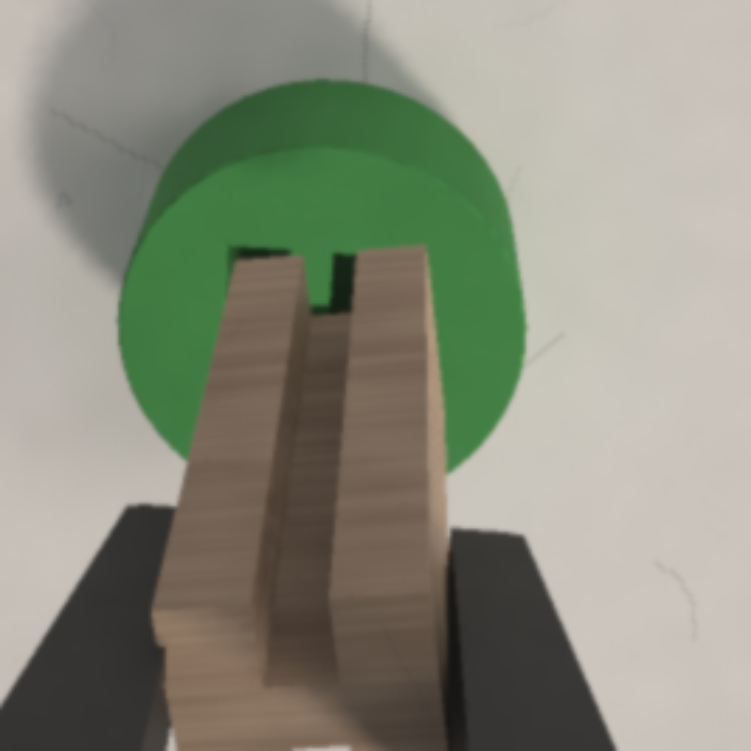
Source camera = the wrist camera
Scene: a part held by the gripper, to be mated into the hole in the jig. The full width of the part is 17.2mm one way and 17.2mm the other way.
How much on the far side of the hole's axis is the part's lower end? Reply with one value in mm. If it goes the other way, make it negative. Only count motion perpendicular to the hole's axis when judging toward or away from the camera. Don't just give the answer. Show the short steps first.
Tip at (341, 338), hole at (306, 328)
Gap along the axis ≈ 22.4 mm
Pushed straight in, it lands at (349, 236)
Its miss has a component of 95.6 px closer to the camera
Scale that way ≈ 8.62 px/mm
Offset = 95.6 / 8.62 = 11.1 mm
Final answer: -11.1
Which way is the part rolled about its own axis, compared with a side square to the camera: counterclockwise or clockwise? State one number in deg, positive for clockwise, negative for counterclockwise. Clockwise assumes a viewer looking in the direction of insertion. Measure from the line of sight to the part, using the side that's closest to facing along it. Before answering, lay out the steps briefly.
Across its tip, its midline runs from (248, 345) to (435, 330)
Square to the camera, that would run from (247, 329) to (435, 347)
So it's rolled about 11° counterclockwise
Final answer: -11
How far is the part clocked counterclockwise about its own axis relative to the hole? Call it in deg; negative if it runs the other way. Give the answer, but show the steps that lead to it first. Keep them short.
Across its tip, its midline runs from (248, 345) to (435, 330)
Matched to the hole, that would run from (247, 330) to (435, 345)
So it's rolled about 10° counterclockwise
Final answer: 10
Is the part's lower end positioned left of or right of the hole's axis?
Right
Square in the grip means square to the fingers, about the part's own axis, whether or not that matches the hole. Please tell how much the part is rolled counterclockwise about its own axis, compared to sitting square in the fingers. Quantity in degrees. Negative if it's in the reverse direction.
10
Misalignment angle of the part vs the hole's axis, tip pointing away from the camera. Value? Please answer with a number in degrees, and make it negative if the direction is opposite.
0
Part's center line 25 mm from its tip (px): (327, 491)
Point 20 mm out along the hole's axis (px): (294, 426)
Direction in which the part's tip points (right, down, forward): [0.05, -0.33, 0.94]
